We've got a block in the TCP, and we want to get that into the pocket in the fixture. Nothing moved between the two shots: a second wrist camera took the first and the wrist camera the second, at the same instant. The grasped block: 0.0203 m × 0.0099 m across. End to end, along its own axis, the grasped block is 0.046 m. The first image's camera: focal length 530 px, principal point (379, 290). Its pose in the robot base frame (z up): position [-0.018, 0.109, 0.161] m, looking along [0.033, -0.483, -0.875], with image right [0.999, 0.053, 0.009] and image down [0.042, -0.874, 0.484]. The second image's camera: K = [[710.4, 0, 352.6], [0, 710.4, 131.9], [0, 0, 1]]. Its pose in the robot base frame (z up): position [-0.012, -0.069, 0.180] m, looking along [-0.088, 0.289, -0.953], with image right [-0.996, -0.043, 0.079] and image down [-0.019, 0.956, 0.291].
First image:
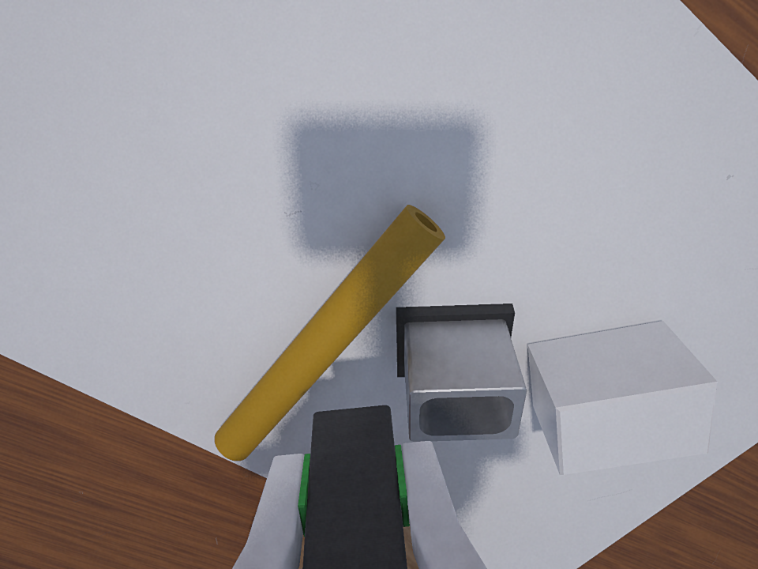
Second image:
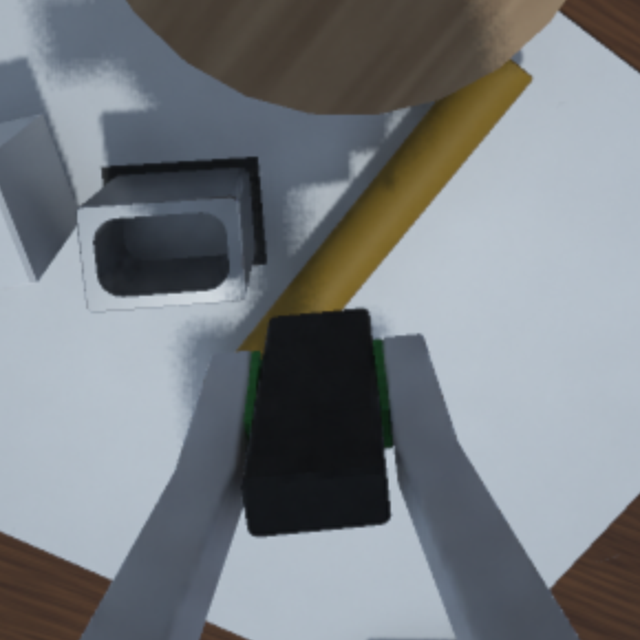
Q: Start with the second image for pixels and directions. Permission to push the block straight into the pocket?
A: No. Swing the block's back end 6° toward the viewer, pivoting on its tip. Twist it 3° clockwise, as seen from its back end. Move the block 35 mm to the left and 5 mm toward the viewer. Then push it straight in.

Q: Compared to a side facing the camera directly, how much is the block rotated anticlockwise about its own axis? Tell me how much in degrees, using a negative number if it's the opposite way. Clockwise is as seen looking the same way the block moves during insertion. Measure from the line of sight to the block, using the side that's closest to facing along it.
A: +7

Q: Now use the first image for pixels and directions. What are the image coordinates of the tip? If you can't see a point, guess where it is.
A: (353, 419)

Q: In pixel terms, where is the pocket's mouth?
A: (465, 416)

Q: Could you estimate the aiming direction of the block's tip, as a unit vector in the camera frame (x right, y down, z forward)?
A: [-0.06, -0.52, 0.85]

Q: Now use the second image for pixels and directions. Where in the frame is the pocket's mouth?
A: (162, 255)

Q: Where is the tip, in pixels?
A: (321, 332)

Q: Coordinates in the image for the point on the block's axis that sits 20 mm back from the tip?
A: (319, 392)

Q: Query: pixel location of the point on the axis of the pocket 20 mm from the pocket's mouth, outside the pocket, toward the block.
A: (141, 289)

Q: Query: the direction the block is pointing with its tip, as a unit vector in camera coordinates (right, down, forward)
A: [-0.03, -0.25, 0.97]

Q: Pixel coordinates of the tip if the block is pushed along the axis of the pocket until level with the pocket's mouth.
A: (319, 309)

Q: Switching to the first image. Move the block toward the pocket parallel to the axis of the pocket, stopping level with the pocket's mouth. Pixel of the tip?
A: (354, 386)

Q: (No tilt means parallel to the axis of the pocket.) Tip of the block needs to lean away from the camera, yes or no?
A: No

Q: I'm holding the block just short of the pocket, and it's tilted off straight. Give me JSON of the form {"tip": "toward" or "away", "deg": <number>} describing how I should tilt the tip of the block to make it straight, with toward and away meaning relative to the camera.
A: {"tip": "toward", "deg": 5}
